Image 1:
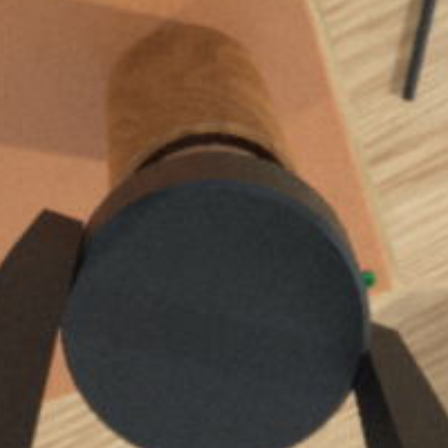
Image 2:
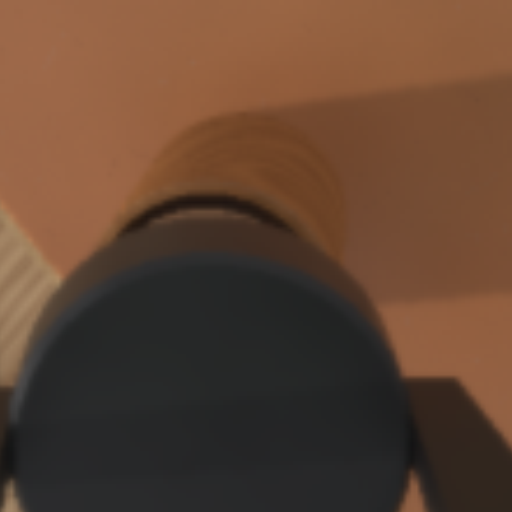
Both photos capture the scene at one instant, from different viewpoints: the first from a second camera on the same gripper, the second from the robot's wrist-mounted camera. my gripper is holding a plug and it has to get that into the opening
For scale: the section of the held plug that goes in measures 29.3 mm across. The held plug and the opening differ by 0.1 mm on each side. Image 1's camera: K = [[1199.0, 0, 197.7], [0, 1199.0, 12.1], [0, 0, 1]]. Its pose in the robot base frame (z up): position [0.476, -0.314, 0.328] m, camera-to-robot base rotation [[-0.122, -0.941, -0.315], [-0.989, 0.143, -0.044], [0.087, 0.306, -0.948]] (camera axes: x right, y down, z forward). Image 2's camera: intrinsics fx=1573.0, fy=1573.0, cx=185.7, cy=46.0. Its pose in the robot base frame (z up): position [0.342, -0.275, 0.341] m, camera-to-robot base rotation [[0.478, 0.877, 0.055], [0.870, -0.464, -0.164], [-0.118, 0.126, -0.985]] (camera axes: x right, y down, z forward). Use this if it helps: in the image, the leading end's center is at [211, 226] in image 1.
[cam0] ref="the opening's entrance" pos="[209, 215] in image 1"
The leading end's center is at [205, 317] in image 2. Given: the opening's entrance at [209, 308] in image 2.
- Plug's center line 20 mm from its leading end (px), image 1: [213, 278]
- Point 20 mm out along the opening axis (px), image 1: [222, 278]
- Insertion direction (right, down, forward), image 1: [-0.09, -0.31, 0.95]
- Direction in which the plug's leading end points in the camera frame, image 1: [0.00, -0.20, 0.98]
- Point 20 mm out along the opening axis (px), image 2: [190, 360]
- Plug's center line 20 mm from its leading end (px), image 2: [208, 384]
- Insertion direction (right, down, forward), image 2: [0.12, -0.13, 0.98]
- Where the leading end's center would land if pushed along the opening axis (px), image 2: [209, 307]
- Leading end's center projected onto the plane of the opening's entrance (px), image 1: [209, 215]
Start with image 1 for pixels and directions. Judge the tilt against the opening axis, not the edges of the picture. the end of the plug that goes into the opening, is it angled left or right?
right
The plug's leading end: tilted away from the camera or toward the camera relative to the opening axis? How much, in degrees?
7 degrees away
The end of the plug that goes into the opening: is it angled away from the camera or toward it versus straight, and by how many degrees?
Away from the camera, 7°
